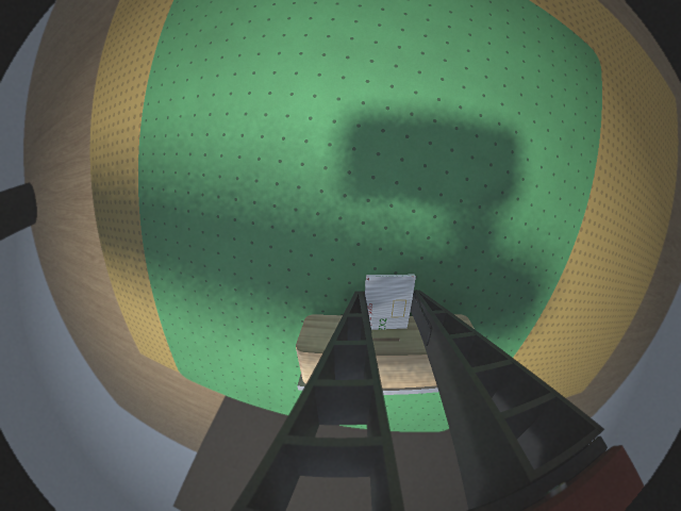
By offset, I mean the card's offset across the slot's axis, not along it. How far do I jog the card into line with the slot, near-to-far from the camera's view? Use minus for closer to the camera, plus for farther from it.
+1 mm
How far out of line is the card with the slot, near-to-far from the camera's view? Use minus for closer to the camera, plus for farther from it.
-1 mm
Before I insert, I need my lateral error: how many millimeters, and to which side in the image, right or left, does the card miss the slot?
3 mm, right
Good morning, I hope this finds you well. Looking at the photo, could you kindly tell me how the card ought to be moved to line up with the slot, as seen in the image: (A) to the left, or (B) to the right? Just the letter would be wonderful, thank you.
A
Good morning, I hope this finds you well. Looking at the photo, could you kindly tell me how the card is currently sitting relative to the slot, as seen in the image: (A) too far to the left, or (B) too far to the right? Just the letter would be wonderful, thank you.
B
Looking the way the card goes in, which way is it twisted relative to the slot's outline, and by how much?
Counterclockwise, 5.3°
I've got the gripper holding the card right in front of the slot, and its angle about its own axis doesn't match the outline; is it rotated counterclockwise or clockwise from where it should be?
It's rotated 5.3° counterclockwise from where it should be.
